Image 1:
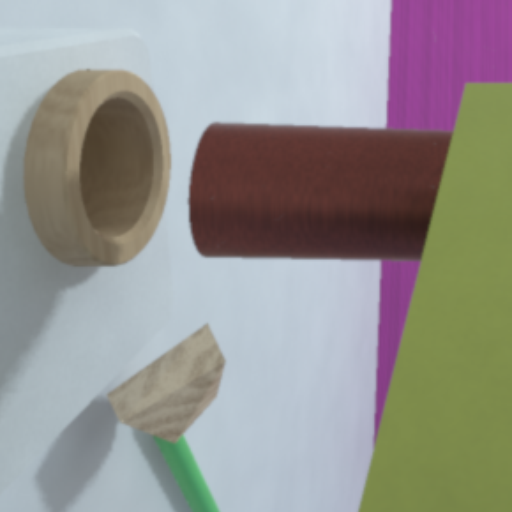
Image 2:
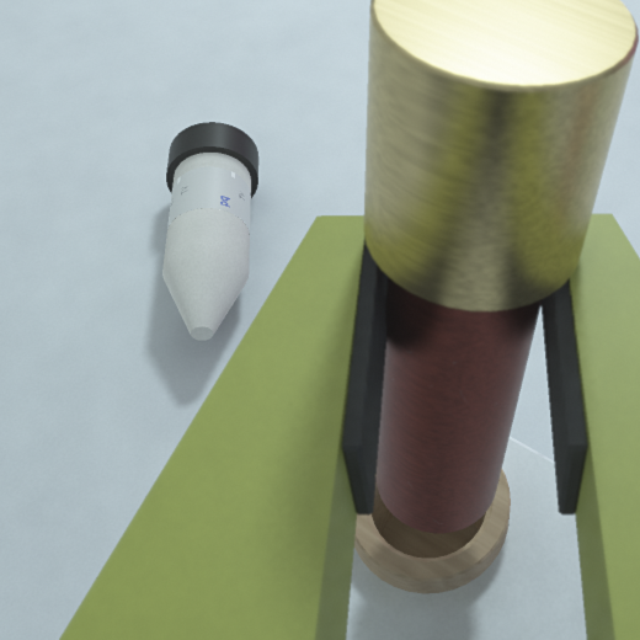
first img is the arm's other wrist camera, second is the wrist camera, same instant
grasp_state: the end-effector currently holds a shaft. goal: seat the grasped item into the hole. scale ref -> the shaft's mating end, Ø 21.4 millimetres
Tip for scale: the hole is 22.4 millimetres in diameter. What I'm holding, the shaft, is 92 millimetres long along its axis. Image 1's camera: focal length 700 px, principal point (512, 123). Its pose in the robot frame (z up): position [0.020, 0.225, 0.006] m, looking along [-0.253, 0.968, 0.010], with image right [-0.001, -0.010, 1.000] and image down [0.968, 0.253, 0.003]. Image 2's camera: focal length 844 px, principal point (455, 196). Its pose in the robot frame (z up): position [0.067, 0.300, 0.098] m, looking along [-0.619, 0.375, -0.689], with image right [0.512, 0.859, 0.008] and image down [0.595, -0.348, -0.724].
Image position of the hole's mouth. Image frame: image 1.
(125, 167)

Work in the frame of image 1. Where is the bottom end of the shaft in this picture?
(213, 189)

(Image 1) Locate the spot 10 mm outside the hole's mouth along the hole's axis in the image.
(188, 167)

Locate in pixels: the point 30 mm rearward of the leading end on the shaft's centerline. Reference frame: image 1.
(402, 194)

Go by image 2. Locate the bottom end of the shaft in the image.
(437, 474)

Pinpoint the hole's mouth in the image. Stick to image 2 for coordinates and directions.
(428, 497)

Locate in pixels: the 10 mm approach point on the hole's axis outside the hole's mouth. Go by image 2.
(428, 471)

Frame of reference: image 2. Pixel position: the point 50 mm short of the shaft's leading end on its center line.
(465, 282)

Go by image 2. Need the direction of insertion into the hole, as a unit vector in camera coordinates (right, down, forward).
[-0.01, 0.72, 0.69]

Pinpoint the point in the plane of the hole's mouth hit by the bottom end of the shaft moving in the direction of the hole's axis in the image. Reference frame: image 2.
(437, 513)

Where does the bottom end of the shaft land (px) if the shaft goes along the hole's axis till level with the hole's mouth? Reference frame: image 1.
(122, 189)

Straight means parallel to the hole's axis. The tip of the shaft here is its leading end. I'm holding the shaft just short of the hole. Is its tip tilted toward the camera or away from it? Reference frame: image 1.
Toward the camera.

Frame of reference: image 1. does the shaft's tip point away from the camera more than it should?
no

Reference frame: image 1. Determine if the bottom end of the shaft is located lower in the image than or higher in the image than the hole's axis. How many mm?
lower, 3.5 mm

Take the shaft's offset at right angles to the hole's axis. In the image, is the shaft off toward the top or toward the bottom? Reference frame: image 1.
Bottom

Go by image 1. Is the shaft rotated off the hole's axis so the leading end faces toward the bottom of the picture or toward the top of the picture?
up

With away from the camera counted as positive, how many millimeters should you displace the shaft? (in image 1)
0.7 mm

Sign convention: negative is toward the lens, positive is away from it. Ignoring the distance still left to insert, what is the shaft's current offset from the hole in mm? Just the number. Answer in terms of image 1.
-0.7
